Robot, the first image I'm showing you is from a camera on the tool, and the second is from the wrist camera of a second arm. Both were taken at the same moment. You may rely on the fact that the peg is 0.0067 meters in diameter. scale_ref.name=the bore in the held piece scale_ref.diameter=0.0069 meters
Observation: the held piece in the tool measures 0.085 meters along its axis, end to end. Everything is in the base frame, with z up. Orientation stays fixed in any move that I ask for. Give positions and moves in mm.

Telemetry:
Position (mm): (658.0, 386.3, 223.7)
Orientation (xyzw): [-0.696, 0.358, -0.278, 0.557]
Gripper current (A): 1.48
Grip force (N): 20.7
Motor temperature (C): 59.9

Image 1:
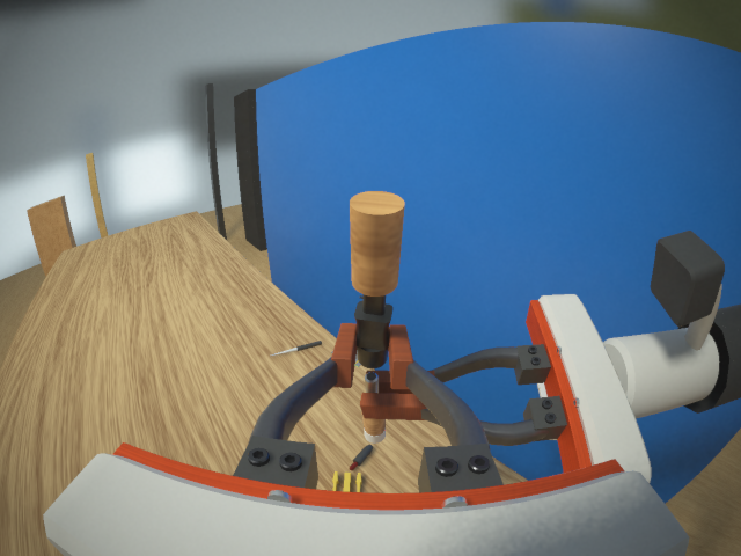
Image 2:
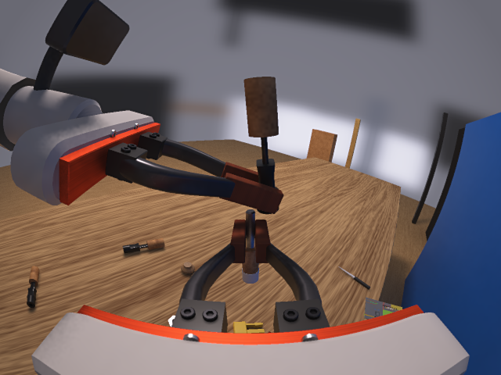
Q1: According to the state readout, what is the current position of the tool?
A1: (658.0, 386.3, 223.7)

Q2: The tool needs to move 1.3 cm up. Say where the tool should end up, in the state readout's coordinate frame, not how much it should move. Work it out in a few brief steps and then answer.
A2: Now at (658.0, 386.3, 223.7)
Move by (0.0, 0.0, 13.0)
x: 658.0 + 0.0 = 658.0
y: 386.3 + 0.0 = 386.3
z: 223.7 + 13.0 = 236.7
Answer: (658.0, 386.3, 236.7)
